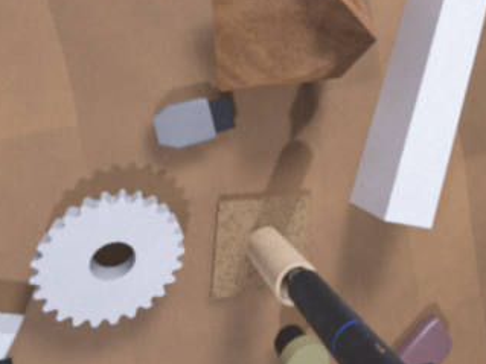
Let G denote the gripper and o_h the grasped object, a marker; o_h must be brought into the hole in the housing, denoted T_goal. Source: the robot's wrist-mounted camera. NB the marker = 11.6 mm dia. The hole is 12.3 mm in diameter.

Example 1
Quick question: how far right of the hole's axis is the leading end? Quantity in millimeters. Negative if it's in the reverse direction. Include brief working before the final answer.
Leading end at (290, 270), hole at (296, 283)
Gap along the axis ≈ 2.5 mm
Pushed straight in, it lands at (288, 268)
Its miss has a component of 8.3 px left
Scale that way ≈ 2.69 px/mm
Offset = 8.3 / 2.69 = 3.1 mm
Answer: -3.1

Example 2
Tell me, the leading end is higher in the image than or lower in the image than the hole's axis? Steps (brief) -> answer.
Leading end at (290, 270), hole at (296, 283)
Gap along the axis ≈ 2.5 mm
Pushed straight in, it lands at (288, 268)
Its miss has a component of 17.2 px up in the image
Scale that way ≈ 2.62 px/mm
Offset = 17.2 / 2.62 = 6.6 mm
Answer: Higher

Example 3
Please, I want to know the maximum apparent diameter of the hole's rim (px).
36

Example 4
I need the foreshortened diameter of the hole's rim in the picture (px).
28

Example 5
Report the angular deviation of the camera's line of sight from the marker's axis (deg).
28
